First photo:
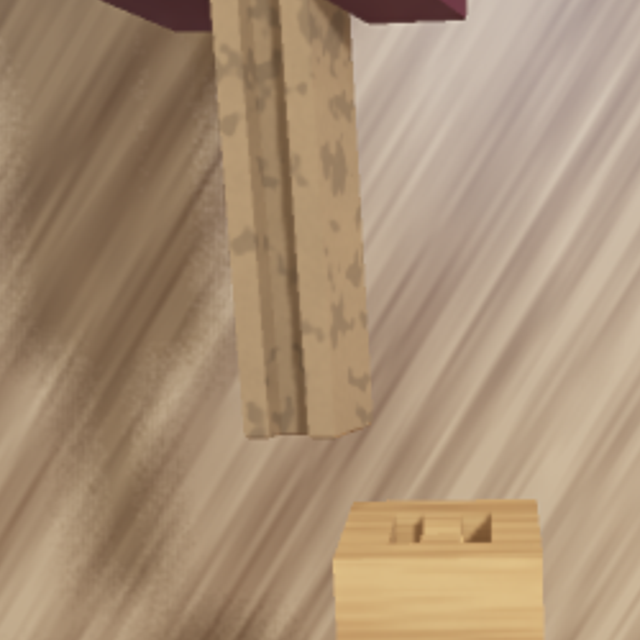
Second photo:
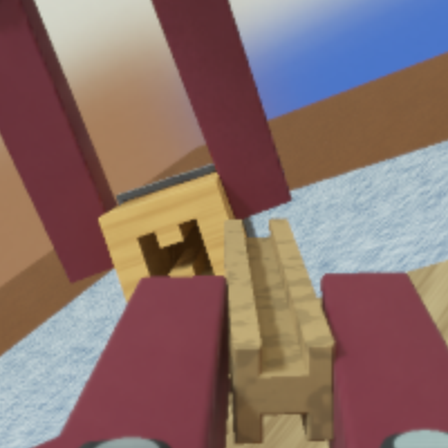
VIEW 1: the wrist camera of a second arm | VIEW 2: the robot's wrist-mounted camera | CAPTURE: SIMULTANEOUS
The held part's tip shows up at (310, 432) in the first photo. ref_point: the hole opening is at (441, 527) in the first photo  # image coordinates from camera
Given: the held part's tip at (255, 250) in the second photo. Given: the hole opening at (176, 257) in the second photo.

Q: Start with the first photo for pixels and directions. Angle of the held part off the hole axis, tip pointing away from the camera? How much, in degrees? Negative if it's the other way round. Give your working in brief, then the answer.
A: If it were straight, the held part would be seen about 77° from end-on
It's seen about 83° from end-on
Its tail end leans 83 - 77 = 6° farther from the camera, so its tip points closer to the camera
Answer: -6

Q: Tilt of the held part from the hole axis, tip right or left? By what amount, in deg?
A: right, 1°

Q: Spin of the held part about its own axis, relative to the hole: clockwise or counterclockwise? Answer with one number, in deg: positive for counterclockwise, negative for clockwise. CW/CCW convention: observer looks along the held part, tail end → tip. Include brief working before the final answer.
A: Across its tip, its midline runs from (266, 432) to (354, 432)
Matched to the hole, that would run from (262, 434) to (358, 430)
So it's rolled about 17° clockwise
Answer: -17

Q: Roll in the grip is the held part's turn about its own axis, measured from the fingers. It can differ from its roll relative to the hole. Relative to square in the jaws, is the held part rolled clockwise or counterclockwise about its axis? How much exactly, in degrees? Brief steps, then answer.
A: Across its tip, its midline runs from (266, 432) to (354, 432)
Square in the fingers, that would run from (266, 432) to (354, 432)
So it's rolled about 0°
Answer: 0°

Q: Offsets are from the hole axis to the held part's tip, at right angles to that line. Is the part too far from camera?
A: Yes

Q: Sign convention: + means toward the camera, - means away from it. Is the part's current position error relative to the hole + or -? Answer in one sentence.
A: The error is -.

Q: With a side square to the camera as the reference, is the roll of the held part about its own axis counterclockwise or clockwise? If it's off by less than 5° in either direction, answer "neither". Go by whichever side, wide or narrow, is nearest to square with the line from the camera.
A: clockwise
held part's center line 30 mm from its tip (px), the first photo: (288, 100)
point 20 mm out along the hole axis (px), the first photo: (435, 316)
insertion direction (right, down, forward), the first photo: [0.02, 0.95, 0.30]
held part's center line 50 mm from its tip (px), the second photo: (275, 347)
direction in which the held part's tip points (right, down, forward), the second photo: [-0.09, -0.14, 0.99]
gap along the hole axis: 9.1 mm
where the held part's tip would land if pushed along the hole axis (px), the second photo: (256, 243)
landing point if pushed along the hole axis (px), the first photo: (315, 523)

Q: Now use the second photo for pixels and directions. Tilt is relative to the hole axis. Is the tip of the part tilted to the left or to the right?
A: The tip is tilted to the left.

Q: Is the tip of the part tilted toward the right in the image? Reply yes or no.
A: no
